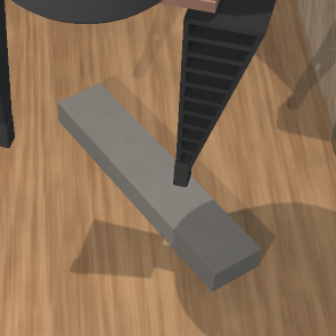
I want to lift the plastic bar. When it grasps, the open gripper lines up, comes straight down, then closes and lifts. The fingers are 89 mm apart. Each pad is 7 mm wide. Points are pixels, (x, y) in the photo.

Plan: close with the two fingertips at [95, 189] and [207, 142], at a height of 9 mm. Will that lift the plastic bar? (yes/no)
yes
